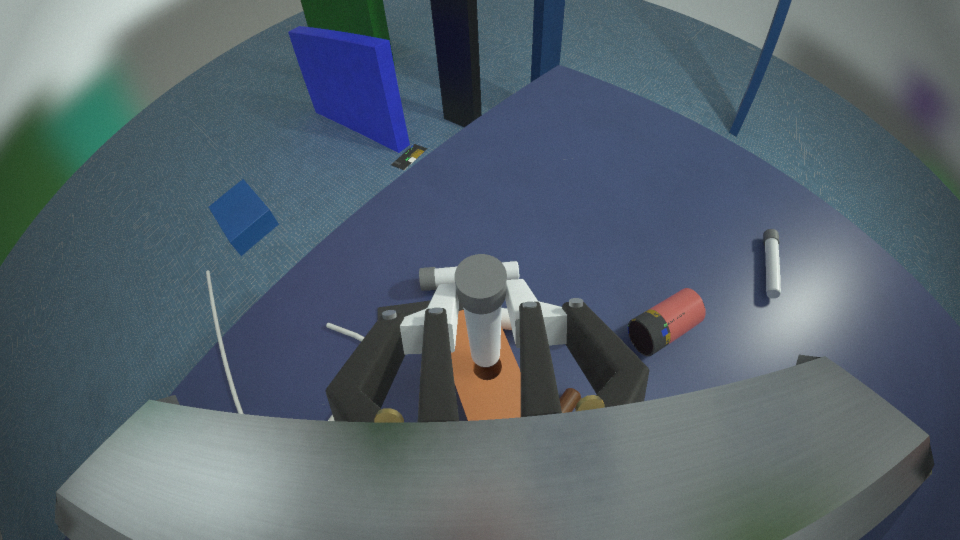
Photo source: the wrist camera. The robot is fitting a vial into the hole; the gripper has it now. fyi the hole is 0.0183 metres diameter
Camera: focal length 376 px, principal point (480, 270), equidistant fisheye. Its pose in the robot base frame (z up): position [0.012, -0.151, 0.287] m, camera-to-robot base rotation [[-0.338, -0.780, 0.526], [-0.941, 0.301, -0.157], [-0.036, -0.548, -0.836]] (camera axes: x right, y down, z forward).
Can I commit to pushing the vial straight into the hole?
Yes. It's lined up and straight, so push it straight in.
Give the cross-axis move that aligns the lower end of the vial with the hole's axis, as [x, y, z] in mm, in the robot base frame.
[0.5, -0.7, 0.0]
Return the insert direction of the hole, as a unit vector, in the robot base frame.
[0.00, 0.00, -1.00]
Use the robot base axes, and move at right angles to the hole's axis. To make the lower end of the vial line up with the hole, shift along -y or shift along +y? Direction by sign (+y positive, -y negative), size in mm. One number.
-0.7
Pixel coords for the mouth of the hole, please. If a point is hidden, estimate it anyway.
(487, 366)
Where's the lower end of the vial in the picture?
(485, 353)
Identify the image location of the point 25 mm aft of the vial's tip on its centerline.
(484, 336)
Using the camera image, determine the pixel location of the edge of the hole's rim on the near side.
(488, 380)
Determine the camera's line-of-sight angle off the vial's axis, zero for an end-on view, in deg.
21°
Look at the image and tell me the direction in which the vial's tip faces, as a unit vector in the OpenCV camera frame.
[0.04, 0.55, 0.84]
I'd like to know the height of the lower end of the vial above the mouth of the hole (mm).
24.1 mm
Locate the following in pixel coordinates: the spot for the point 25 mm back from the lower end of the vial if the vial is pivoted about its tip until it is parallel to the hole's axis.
(484, 336)
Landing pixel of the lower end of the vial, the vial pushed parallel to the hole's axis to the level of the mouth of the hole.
(486, 367)
